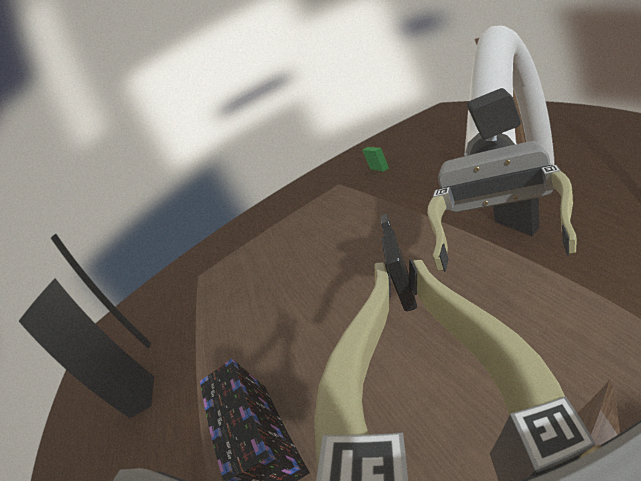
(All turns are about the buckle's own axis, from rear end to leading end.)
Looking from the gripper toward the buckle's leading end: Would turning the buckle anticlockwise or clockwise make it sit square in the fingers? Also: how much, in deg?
17.7° clockwise
